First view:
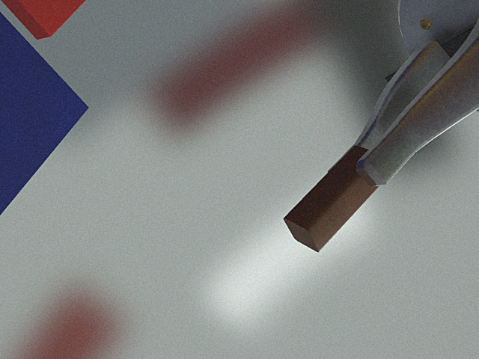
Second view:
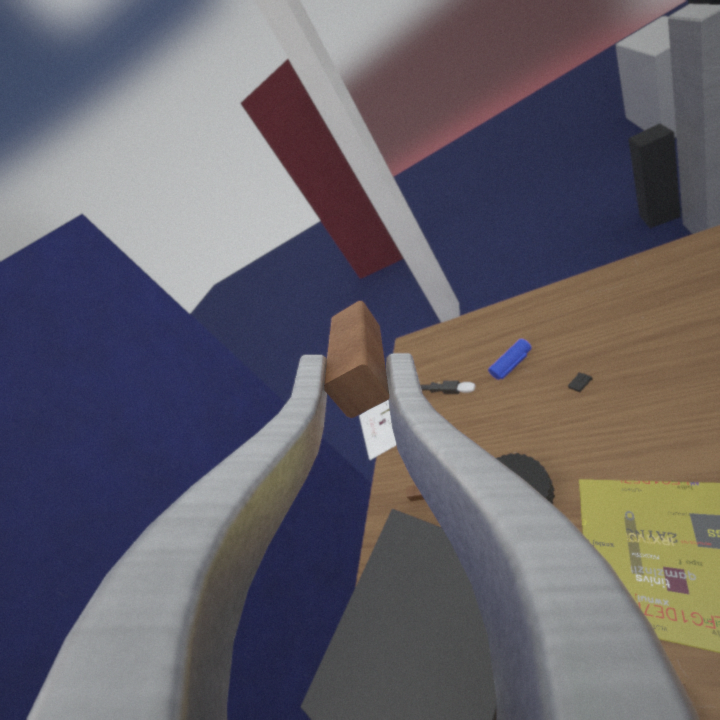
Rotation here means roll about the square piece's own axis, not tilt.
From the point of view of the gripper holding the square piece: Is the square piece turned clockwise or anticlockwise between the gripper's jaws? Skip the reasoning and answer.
anticlockwise
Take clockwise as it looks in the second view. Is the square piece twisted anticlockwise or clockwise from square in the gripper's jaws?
anticlockwise
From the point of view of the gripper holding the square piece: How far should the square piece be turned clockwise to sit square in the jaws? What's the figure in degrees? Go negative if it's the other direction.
32.0
